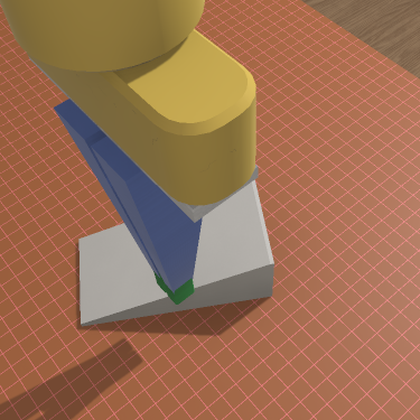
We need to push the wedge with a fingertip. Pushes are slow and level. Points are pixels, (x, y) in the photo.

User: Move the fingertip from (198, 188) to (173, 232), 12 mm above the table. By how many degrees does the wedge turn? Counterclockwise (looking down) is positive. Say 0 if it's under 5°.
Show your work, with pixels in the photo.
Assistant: In the photo, it goes mostly down.
The center of mass is at (196, 252).
The push's line passes left of the center of mass.
Pushing down, left of the center of mass, turns it counterclockwise.
Answer: 25
